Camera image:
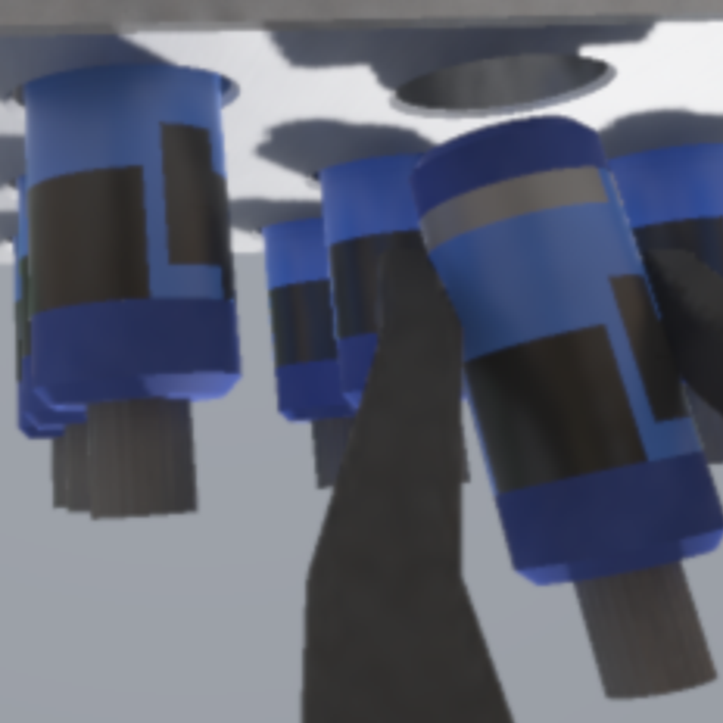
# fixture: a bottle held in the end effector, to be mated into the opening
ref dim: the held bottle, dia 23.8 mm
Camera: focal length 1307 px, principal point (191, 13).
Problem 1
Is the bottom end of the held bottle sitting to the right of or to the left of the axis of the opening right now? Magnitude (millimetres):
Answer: 1.4 mm left

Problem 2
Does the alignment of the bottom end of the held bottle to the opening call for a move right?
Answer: yes

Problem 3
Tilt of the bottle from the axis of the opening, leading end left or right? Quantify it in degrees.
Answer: 8° left

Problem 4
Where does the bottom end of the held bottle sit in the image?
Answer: (497, 143)

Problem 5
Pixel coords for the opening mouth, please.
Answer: (500, 89)

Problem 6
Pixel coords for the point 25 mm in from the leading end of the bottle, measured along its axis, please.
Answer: (557, 343)

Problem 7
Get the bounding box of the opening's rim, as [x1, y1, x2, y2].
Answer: [396, 56, 609, 117]

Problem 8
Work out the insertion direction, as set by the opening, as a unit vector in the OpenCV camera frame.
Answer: [-0.07, -0.94, 0.33]

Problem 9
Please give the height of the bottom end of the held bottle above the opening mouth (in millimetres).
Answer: 7.4

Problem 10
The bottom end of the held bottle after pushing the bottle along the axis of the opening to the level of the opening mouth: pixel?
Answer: (489, 86)

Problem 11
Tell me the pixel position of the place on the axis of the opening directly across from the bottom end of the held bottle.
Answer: (509, 145)

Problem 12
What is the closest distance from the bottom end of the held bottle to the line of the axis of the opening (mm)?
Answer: 2.3
